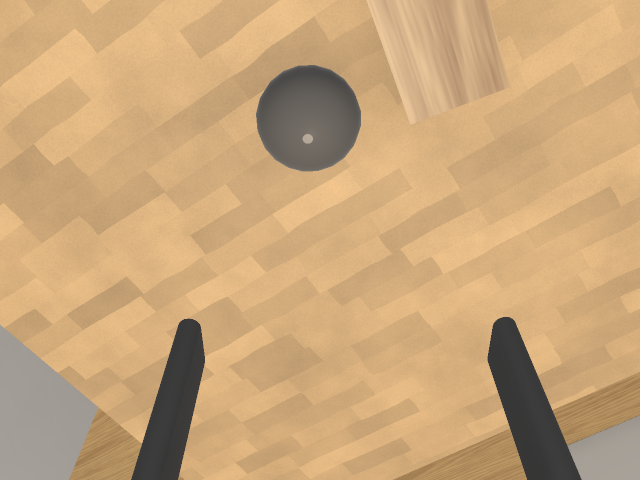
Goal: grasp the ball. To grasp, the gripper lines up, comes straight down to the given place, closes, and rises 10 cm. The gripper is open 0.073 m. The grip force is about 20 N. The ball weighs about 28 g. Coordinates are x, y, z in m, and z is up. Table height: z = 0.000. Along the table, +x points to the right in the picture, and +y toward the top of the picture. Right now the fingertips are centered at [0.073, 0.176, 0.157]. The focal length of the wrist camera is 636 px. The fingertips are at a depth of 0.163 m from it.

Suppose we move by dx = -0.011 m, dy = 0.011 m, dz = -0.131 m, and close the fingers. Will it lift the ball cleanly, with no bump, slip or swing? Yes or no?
Yes
